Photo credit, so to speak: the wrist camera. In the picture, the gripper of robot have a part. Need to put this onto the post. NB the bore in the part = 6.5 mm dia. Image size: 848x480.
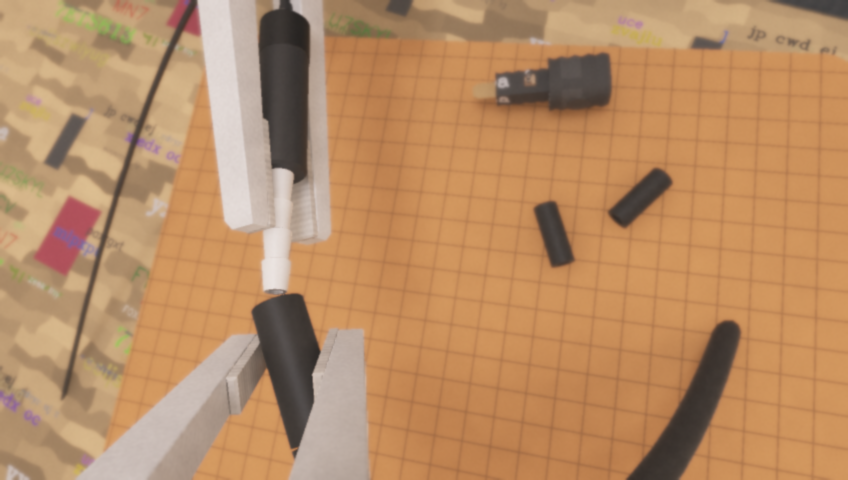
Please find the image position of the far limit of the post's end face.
(275, 294)
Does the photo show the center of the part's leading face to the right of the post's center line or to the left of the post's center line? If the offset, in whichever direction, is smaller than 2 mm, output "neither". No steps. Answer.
neither
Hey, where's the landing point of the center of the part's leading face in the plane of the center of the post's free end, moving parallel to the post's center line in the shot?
(277, 294)
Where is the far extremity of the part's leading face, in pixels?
(276, 309)
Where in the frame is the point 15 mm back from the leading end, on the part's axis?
(297, 371)
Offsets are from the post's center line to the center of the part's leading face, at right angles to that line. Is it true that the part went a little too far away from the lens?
Yes
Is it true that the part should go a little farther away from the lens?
No
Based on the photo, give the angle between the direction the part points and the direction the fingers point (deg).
63
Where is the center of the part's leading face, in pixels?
(277, 303)
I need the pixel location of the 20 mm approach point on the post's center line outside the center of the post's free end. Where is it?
(271, 391)
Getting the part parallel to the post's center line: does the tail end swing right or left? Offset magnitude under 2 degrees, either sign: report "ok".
left
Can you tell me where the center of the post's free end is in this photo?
(275, 291)
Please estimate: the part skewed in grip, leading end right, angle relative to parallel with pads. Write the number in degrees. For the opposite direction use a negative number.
-18
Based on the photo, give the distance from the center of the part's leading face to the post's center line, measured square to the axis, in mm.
2.4
